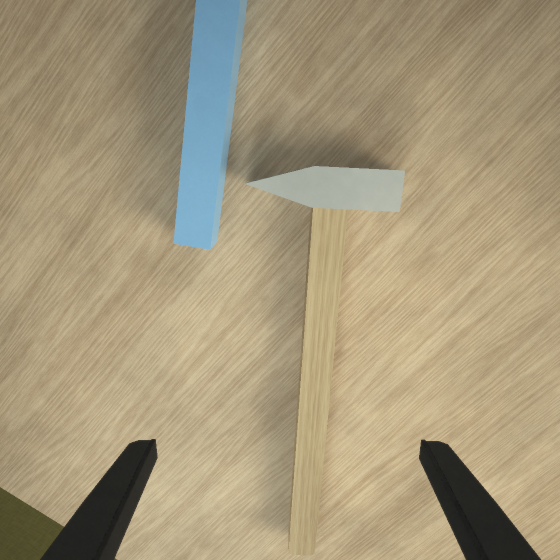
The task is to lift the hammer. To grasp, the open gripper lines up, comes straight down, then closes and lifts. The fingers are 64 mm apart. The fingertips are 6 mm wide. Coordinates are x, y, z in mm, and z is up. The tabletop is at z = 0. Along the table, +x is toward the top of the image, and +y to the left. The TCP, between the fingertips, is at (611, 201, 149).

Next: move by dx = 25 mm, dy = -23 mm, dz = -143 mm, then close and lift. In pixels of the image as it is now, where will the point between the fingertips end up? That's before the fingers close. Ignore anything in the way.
(324, 239)

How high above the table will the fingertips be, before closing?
7 mm

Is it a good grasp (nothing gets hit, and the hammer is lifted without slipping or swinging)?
Yes
